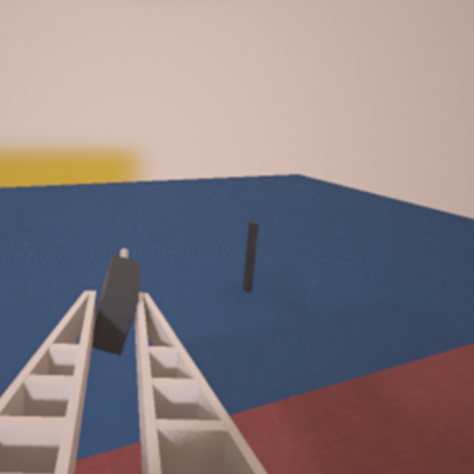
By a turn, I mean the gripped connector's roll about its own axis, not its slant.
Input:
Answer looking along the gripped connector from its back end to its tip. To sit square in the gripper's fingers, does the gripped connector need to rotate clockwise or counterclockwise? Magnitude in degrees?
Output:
counterclockwise, 13.7°

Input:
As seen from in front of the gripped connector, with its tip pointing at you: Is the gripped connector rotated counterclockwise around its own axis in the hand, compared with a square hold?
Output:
yes

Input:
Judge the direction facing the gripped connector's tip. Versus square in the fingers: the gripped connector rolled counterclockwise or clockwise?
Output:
counterclockwise
